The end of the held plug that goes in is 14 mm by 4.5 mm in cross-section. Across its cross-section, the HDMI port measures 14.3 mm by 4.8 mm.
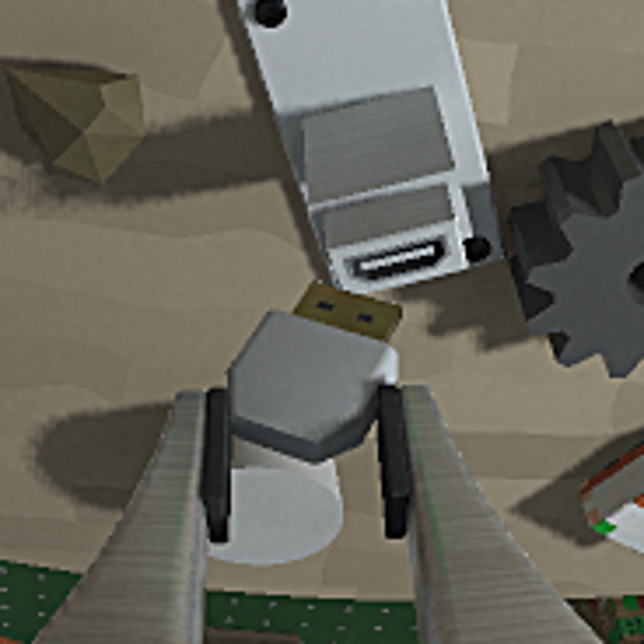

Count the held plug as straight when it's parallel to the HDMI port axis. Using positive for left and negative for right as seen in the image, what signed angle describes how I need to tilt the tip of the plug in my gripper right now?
27°
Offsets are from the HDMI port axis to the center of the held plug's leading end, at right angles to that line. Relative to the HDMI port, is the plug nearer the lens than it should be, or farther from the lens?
Farther
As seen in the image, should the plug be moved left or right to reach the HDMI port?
Right
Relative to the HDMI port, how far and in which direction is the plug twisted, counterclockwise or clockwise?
It's twisted 15° clockwise.
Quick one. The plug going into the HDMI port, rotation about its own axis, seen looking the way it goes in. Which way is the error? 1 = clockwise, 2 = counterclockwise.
1
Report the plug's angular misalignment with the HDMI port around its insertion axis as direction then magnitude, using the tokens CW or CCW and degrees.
CW 15
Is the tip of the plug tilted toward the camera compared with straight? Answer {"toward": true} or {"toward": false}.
{"toward": true}
